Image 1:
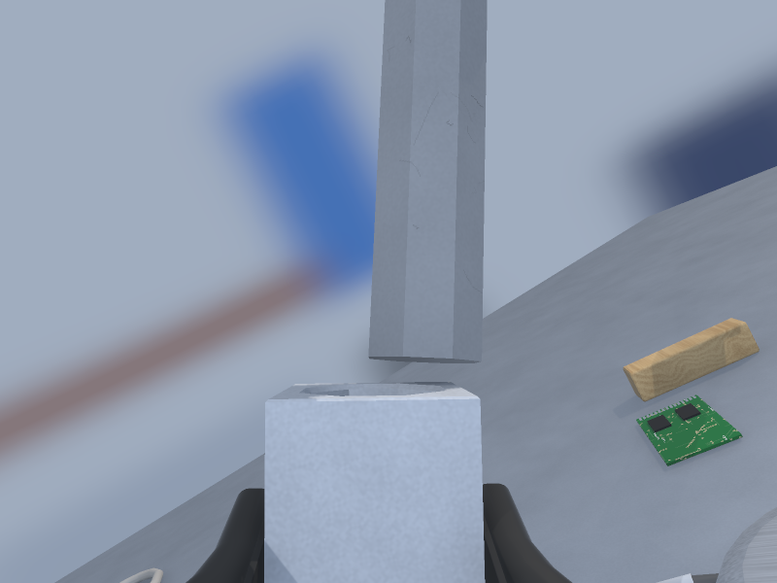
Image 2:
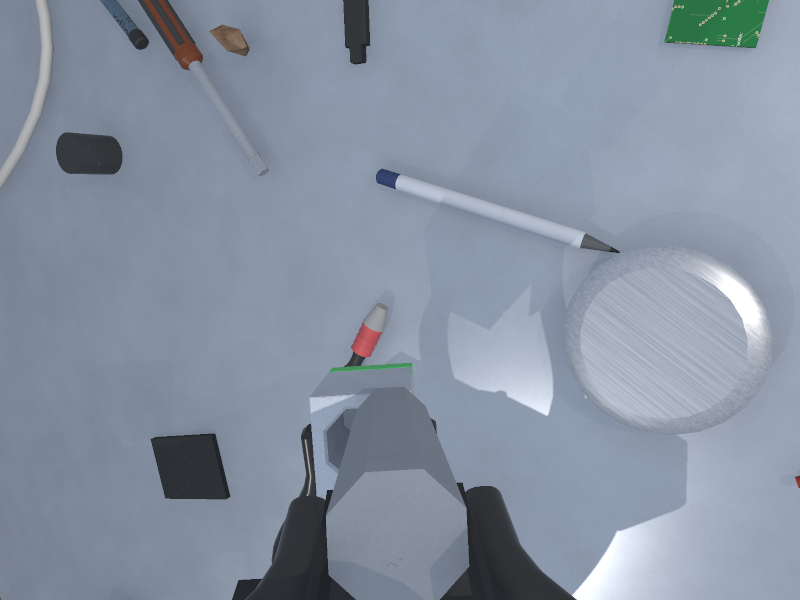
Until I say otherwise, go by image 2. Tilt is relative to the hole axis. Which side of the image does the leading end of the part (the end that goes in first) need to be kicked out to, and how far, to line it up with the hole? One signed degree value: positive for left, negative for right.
-2°
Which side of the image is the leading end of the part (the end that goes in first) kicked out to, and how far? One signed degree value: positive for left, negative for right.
2°
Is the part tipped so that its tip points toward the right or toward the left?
Its tip points toward the left.
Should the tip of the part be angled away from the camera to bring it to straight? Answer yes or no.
no
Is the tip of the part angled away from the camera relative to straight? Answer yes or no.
yes
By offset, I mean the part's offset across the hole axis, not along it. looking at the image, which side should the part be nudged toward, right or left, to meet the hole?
left
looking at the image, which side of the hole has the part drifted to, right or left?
right
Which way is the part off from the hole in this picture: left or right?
right
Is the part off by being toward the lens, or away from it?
Toward the lens, 11.1 mm.
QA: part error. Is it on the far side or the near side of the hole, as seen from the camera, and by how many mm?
Near side, 11.1 mm
